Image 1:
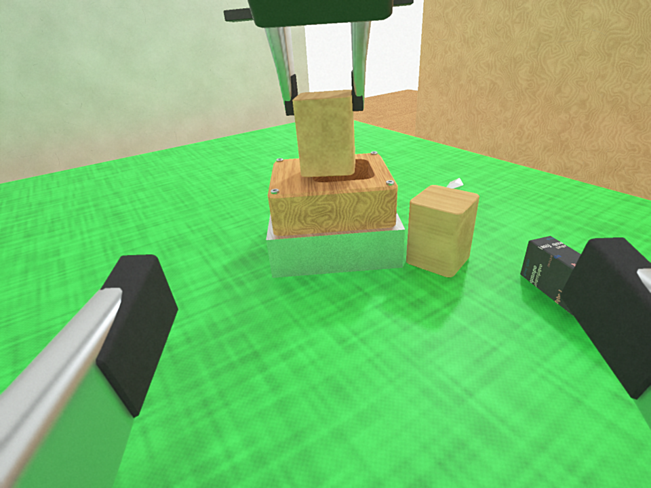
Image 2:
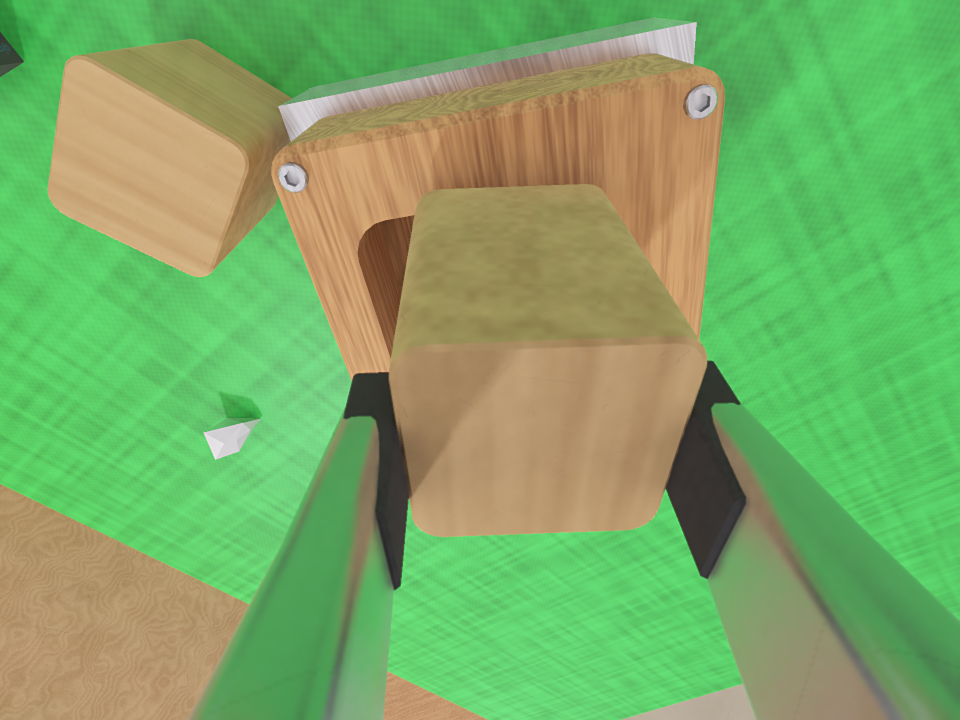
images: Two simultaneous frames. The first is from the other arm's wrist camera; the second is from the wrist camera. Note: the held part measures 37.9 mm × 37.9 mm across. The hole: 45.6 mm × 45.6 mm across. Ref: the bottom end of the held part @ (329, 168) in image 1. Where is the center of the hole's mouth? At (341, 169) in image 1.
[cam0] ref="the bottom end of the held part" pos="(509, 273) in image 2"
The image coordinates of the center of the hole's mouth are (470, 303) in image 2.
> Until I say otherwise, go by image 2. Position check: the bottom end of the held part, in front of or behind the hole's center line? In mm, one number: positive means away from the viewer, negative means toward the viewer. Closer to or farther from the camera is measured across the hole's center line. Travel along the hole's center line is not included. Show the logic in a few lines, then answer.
Image 2: leading end at (509, 273), hole at (470, 303)
Image 1: leading end at (329, 168), hole at (341, 169)
Let g be the gap along the axis, d the offset away from image 2's camera, and s the offset to the right in image 2
s ≈ 9.1 mm
In image 2 it looks -6.3 mm out along the axis: 0.49 g + 0.87 d - 0.07 s = -6.3
In image 1 it looks 1.5 mm out along the axis: 0.94 g + 0.34 d + 0.01 s = 1.5
Solving: g = 4.8 mm, d = -9.2 mm
Final answer: -9.2
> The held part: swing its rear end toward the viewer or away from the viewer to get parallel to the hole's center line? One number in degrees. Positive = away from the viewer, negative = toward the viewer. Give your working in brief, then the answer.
Leading end at (509, 273)
50 mm back along its center line: (540, 448)
If it were straight, that would be at (532, 437)
The difference has a component of 12.4 px away from the viewer
At about 5.25 px/mm, that's 12.4 / 5.25 = 2.4 mm
Its rear end leans asin(2.4 / 50) = 3° that way, so its leading end points toward the viewer
Final answer: -3
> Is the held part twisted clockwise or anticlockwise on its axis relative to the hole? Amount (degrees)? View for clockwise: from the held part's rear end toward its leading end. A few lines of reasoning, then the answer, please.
Across its leading end, its midline runs from (424, 276) to (594, 270)
Matched to the hole, that would run from (426, 287) to (595, 259)
So it's rolled about 8° clockwise
Final answer: Clockwise, 8°
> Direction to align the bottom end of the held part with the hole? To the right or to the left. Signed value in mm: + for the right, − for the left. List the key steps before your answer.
Leading end at (509, 273), hole at (470, 303)
Gap along the axis ≈ 5.0 mm
Pushed straight in, it lands at (508, 263)
Its miss has a component of 40.0 px to the right
Scale that way ≈ 4.37 px/mm
Offset = 40.0 / 4.37 = 9.2 mm
Final answer: -9.2
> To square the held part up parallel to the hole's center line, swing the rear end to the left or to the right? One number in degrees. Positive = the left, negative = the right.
1
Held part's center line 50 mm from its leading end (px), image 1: (323, 96)
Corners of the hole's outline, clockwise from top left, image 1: (311, 162), (367, 158), (376, 178), (312, 183)
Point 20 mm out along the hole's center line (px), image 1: (340, 143)
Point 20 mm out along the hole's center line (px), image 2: (470, 351)
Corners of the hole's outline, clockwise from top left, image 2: (347, 226), (561, 189), (573, 366), (401, 390)
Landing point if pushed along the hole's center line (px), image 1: (329, 174)
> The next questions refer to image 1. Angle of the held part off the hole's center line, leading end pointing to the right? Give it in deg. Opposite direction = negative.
1
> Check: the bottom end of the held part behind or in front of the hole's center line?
In front
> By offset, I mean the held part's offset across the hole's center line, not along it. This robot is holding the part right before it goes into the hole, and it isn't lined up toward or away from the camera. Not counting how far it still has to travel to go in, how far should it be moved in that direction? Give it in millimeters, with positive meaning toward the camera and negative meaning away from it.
-9.0 mm
